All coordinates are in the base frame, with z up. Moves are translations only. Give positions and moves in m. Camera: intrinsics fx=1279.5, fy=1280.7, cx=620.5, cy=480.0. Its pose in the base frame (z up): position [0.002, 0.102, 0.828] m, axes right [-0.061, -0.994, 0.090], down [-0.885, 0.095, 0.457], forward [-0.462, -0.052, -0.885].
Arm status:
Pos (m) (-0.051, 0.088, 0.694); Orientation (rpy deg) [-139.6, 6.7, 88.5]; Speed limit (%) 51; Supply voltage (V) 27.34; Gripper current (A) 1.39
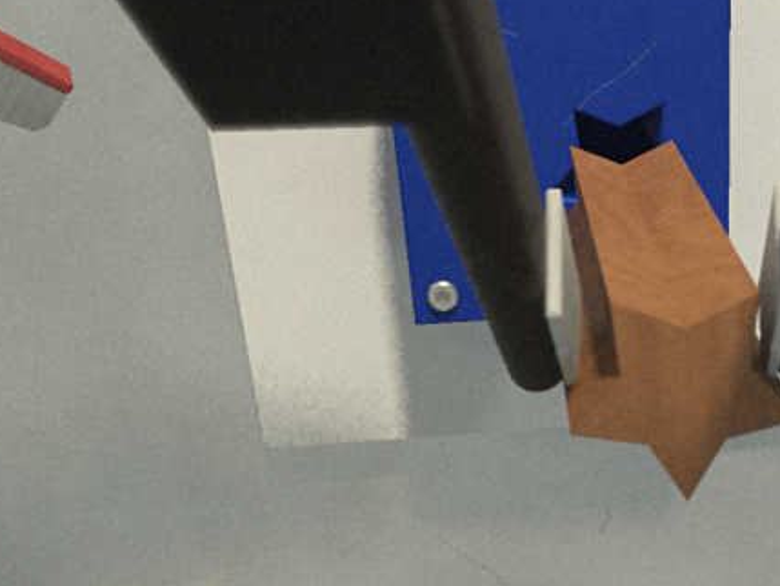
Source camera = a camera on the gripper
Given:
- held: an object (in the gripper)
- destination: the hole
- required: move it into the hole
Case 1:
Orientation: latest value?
[-139.6, 6.7, 88.5]
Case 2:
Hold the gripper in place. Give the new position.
(-0.051, 0.088, 0.694)
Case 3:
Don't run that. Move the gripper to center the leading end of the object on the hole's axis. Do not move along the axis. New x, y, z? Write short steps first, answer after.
Now at (-0.051, 0.088, 0.694)
Move by (-0.002, -0.003, 0.000)
x: -0.051 - 0.002 = -0.053
y: 0.088 - 0.003 = 0.085
z: 0.694 + 0.000 = 0.694
Answer: (-0.053, 0.085, 0.694)
